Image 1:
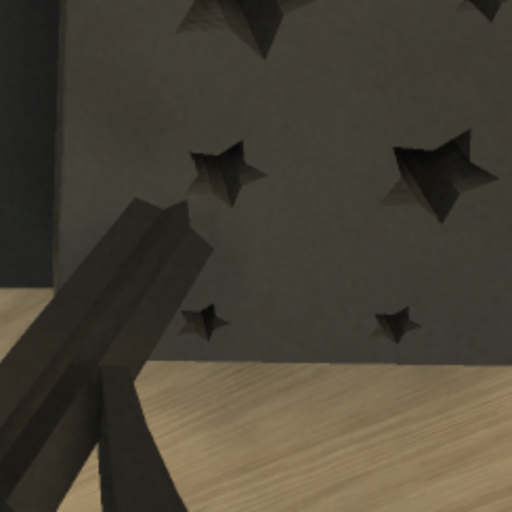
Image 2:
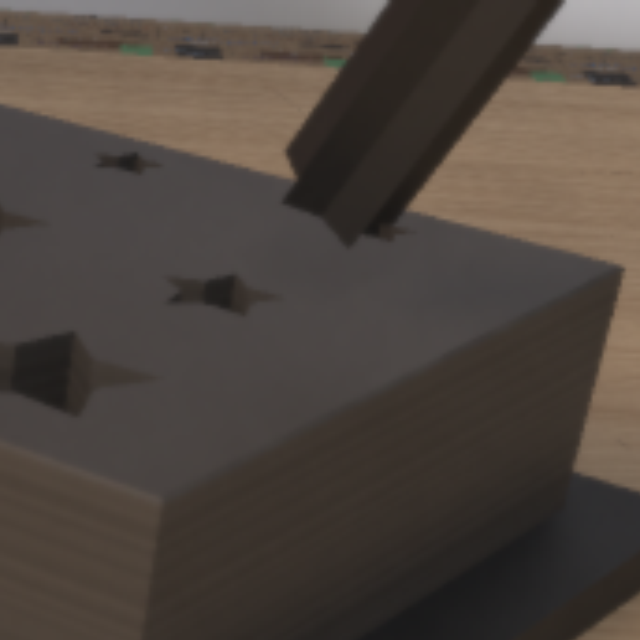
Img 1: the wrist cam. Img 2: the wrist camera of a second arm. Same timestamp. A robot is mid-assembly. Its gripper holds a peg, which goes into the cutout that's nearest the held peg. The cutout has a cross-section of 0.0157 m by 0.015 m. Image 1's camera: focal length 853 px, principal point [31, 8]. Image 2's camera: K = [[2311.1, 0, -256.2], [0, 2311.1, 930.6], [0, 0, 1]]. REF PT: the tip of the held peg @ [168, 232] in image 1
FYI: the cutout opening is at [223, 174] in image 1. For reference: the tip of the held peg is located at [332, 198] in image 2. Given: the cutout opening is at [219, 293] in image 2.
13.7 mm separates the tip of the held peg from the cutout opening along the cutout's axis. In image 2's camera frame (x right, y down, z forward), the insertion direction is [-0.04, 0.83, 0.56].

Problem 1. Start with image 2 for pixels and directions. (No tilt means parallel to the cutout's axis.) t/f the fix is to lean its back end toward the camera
false
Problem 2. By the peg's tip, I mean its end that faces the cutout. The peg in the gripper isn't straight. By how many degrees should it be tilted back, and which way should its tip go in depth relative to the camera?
20°, tip toward the camera
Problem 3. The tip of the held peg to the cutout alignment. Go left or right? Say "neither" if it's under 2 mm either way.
Left
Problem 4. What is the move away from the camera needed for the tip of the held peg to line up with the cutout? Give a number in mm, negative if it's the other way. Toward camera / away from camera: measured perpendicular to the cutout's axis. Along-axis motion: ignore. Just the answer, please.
3.9
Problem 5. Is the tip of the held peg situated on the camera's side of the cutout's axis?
Yes
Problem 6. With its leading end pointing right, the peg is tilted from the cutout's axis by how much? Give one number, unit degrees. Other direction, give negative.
-23
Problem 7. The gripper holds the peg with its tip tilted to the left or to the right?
The tip is tilted to the left.
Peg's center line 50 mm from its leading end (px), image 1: [17, 446]
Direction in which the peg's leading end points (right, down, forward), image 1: [0.50, -0.30, 0.81]
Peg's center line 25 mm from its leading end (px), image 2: [459, 24]
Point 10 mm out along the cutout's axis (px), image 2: [232, 210]
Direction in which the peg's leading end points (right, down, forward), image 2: [-0.33, 0.48, 0.81]
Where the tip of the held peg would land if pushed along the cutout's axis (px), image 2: [311, 314]
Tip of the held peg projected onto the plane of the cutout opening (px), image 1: [158, 181]
